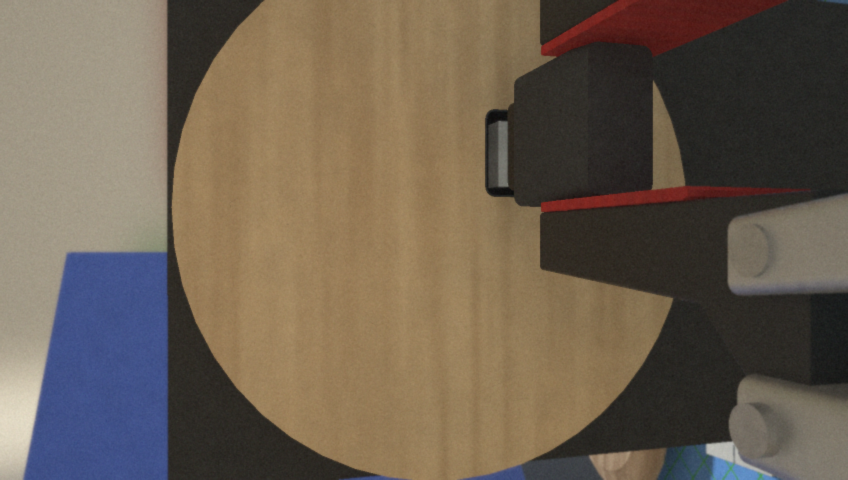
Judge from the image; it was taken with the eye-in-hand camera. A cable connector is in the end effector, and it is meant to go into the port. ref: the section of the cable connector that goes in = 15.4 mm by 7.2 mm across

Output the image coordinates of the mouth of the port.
x=505, y=153

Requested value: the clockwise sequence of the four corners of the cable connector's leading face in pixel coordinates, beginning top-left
x=507, y=102, x=544, y=104, x=544, y=191, x=507, y=190

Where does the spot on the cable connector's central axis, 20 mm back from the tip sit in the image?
x=582, y=130

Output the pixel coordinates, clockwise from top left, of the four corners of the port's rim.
x=487, y=110, x=523, y=112, x=523, y=195, x=487, y=194

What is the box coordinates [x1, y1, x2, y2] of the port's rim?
[487, 110, 523, 195]

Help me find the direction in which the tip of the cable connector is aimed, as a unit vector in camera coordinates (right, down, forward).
[-0.28, 0.00, 0.96]

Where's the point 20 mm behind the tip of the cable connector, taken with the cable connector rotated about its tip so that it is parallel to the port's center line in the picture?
x=582, y=131

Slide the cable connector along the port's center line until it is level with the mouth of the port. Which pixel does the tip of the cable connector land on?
x=505, y=153
